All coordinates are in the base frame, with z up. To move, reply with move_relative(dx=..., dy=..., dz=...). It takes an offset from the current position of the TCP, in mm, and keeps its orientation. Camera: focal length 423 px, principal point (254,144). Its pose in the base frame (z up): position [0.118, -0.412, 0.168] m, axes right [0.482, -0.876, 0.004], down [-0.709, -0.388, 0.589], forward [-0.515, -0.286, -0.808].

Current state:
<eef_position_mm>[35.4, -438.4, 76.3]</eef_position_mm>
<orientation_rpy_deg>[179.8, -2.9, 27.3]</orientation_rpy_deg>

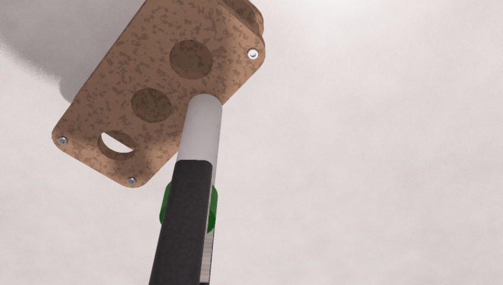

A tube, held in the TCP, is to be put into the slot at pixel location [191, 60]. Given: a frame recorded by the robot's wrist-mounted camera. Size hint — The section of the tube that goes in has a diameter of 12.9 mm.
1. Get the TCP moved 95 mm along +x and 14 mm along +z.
move_relative(dx=95.0, dy=0.0, dz=14.0)
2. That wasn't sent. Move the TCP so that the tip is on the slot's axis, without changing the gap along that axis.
move_relative(dx=14.6, dy=12.5, dz=0.0)
